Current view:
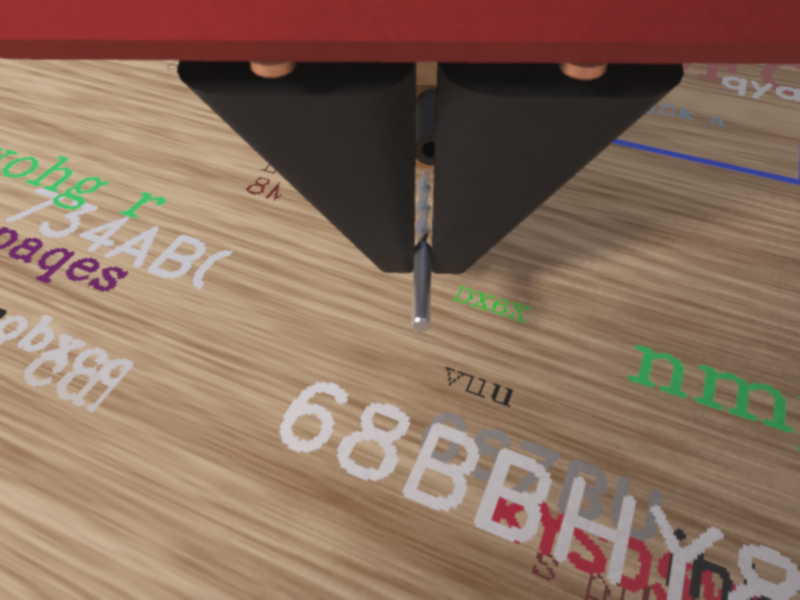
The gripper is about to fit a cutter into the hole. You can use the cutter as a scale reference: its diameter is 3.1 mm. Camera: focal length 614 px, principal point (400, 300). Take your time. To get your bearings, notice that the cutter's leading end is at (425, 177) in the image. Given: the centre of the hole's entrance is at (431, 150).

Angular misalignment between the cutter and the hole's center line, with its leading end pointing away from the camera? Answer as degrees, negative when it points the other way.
9
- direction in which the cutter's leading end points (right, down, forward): [0.05, -0.64, 0.76]
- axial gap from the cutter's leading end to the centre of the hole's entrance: 10 mm
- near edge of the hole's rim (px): (431, 142)
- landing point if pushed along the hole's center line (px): (425, 150)

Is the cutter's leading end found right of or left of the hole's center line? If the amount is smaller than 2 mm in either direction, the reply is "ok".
ok
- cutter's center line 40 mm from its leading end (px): (421, 295)
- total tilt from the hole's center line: 9 degrees
